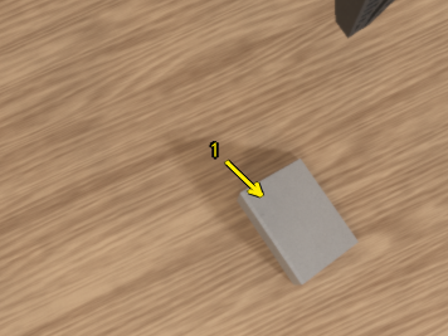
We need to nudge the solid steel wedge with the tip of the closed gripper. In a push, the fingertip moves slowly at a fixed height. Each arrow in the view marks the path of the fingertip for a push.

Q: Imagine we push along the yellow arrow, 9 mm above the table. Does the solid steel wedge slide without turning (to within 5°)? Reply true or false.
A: true
